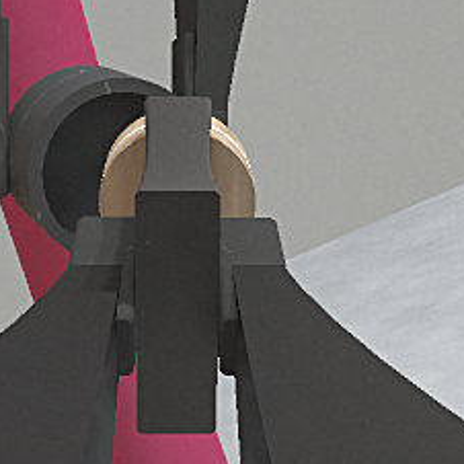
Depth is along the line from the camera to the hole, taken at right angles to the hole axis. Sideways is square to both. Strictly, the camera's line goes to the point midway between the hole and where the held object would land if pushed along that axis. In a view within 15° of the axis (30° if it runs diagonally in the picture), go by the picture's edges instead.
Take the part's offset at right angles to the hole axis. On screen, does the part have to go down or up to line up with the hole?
Down

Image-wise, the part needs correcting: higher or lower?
Lower

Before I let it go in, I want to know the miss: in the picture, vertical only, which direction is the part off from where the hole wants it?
Up

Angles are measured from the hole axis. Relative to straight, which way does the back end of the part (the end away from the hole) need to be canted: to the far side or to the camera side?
Far side

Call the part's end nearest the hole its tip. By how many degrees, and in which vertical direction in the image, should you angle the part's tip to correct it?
17° down

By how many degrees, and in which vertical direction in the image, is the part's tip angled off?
17° up

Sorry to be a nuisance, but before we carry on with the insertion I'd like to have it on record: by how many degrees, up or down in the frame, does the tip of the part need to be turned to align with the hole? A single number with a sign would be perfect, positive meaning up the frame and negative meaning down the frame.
-17°

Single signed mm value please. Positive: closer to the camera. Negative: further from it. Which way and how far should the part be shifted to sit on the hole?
5.5

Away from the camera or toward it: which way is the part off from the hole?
away
